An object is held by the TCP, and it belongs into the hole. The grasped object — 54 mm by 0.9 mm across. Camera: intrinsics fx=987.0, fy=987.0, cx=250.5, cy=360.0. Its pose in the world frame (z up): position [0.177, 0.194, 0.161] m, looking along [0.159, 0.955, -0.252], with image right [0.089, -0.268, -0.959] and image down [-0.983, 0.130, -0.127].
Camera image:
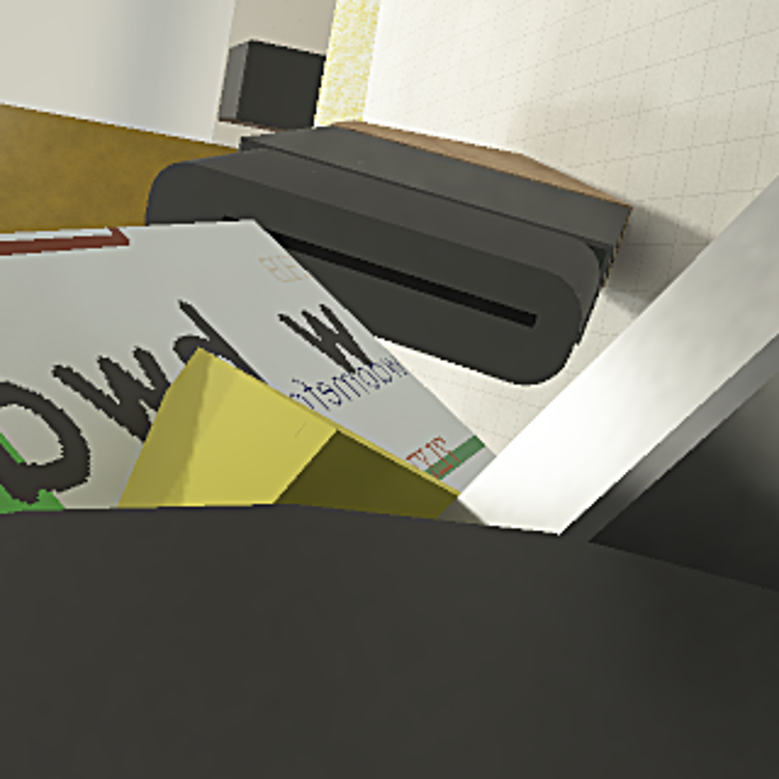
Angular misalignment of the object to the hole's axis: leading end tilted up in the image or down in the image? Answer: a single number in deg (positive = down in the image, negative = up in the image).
5
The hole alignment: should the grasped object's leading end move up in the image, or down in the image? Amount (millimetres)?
Up, 4.6 mm
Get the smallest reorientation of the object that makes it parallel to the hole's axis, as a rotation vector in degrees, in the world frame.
[6, -6, -3]
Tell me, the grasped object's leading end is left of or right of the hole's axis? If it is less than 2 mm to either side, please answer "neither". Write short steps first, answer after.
Leading end at [393, 359], hole at [370, 269]
Gap along the axis ≈ 35.7 mm
Pushed straight in, it lands at [450, 303]
Its miss has a component of 81.5 px right
Scale that way ≈ 6.03 px/mm
Offset = 81.5 / 6.03 = 13.5 mm
=> Right
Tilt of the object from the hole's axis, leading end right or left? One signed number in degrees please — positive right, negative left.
7
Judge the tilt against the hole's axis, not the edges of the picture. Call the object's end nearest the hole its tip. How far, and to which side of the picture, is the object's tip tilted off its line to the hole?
7° to the right
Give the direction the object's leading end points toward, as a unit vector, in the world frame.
[0.33, 0.67, -0.67]
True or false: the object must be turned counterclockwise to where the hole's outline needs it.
True
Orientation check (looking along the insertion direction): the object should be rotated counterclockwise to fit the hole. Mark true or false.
True
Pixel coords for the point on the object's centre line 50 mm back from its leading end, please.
[176, 444]
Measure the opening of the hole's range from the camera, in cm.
16.5 cm
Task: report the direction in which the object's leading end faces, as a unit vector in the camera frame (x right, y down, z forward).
[0.49, -0.15, 0.86]
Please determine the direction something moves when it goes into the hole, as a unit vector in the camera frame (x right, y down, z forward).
[0.39, -0.25, 0.89]
